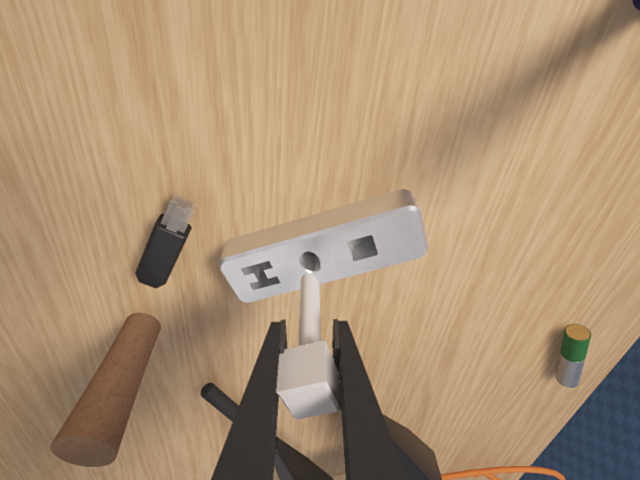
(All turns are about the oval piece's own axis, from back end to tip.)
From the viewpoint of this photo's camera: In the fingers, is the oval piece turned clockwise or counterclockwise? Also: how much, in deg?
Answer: Counterclockwise, 18 degrees

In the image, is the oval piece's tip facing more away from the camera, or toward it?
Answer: Away

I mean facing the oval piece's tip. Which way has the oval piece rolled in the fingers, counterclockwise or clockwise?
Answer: Clockwise

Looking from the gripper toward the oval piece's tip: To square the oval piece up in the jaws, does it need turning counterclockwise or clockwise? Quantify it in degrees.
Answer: Clockwise, 18 degrees
